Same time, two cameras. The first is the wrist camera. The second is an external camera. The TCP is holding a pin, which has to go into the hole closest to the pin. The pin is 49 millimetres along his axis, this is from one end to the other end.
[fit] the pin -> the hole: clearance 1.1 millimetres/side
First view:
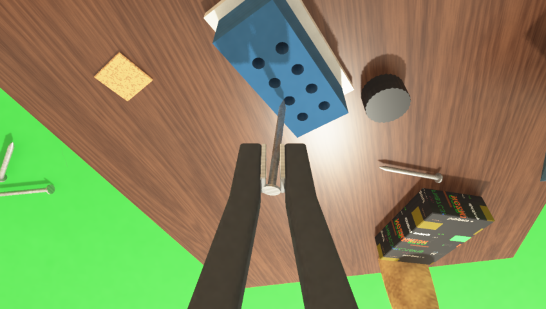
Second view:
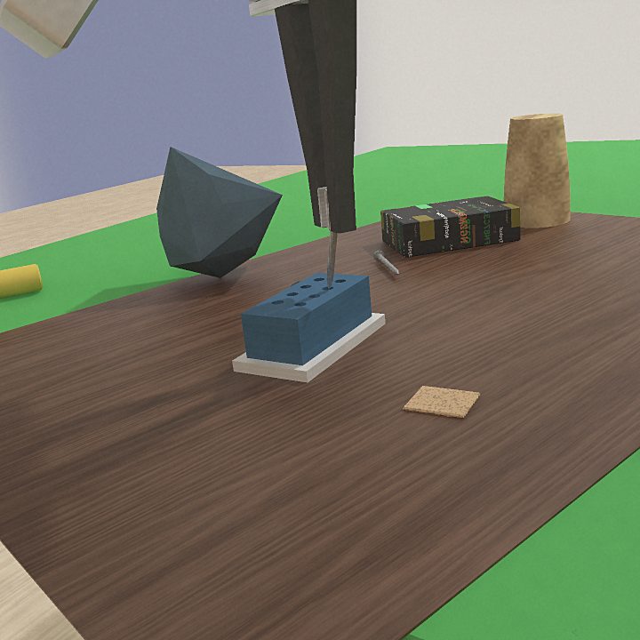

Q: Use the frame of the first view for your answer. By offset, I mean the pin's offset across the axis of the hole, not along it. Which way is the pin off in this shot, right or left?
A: It's off to the left.
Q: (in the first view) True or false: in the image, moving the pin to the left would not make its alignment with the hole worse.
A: False
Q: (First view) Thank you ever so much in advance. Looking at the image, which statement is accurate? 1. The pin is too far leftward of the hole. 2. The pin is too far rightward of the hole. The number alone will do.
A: 1
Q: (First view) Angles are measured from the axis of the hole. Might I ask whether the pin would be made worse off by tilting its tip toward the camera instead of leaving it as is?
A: Yes
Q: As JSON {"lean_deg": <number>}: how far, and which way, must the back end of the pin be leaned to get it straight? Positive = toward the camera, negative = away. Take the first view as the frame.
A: {"lean_deg": 7.4}
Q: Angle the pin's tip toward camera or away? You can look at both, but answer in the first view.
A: away
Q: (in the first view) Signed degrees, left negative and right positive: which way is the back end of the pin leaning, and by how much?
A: -7.4°
